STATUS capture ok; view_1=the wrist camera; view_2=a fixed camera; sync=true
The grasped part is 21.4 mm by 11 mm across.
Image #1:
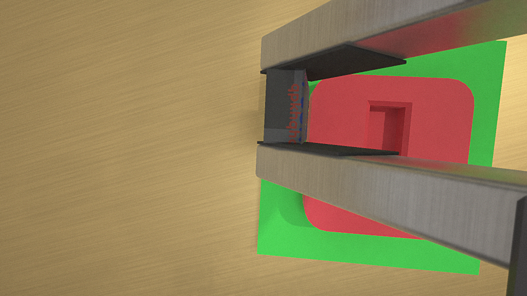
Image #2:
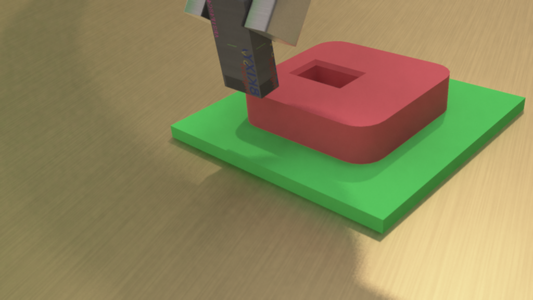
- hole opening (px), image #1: (386, 134)
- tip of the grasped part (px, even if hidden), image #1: (295, 114)
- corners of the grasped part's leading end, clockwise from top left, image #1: (285, 90), (308, 91), (305, 138), (283, 136)
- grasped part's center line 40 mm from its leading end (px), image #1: (284, 107)
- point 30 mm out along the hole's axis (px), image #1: (418, 136)
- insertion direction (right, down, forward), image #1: [0.08, -0.07, 0.99]
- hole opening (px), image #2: (326, 73)
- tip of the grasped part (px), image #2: (251, 87)
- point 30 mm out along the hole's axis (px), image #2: (324, 9)
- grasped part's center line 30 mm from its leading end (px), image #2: (239, 21)
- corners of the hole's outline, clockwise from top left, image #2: (294, 72), (315, 61), (360, 73), (339, 85)
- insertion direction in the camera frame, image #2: [0.08, 0.86, 0.51]
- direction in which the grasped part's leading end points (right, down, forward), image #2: [0.15, 0.80, 0.58]
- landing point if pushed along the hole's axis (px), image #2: (253, 103)
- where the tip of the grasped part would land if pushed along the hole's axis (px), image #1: (294, 115)
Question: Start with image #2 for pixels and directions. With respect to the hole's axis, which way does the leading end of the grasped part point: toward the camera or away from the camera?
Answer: away
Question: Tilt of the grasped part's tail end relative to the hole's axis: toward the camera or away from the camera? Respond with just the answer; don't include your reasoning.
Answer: toward
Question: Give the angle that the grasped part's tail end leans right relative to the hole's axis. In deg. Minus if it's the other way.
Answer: -4
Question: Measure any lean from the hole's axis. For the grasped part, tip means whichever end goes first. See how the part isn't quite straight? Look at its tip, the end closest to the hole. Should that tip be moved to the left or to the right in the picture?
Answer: Left
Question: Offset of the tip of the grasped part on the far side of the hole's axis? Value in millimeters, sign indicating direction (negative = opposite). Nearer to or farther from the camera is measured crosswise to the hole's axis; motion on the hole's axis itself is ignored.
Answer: -26.2
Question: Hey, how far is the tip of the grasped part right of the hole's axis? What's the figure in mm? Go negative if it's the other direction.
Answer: -33.4
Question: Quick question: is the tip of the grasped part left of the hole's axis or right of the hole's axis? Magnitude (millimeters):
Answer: left, 33.4 mm
